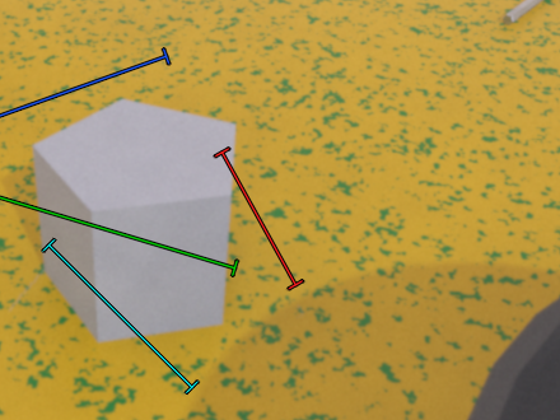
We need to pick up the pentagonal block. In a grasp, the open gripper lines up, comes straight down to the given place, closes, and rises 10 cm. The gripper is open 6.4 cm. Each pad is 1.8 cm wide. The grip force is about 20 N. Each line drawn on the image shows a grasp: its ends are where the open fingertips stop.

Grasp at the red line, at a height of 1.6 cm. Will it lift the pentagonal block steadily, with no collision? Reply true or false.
false
